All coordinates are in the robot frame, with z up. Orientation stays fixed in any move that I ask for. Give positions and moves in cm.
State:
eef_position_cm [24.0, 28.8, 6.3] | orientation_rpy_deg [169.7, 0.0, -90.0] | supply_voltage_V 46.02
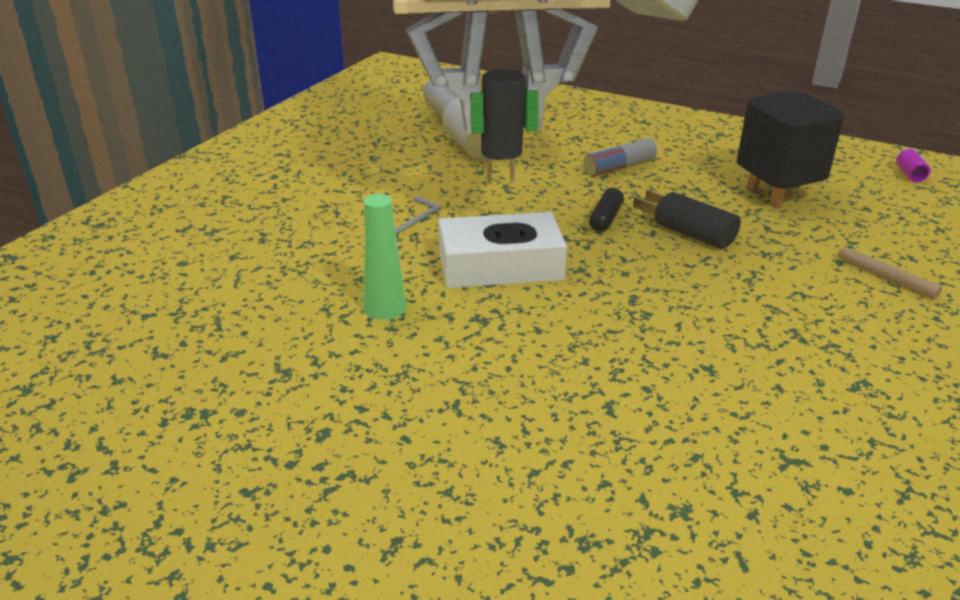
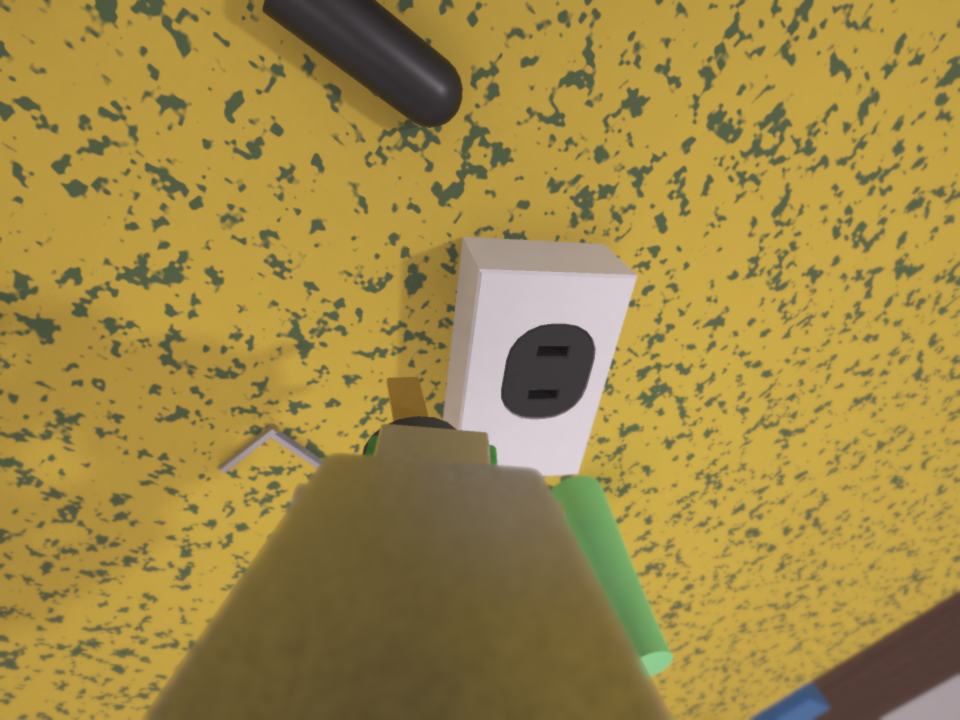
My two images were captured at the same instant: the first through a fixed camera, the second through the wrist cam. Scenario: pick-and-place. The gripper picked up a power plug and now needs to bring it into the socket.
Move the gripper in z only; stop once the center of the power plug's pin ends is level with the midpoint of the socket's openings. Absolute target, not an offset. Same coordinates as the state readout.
[24.0, 28.8, 5.1]

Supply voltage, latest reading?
46.02 V

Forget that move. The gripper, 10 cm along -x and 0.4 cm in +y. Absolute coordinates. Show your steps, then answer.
Now at [24.0, 28.8, 6.3]
Move by [-10.0, 0.4, 0.0]
x: 24.0 - 10.0 = 14.0
y: 28.8 + 0.4 = 29.2
z: 6.3 + 0.0 = 6.3
Final answer: [14.0, 29.2, 6.3]
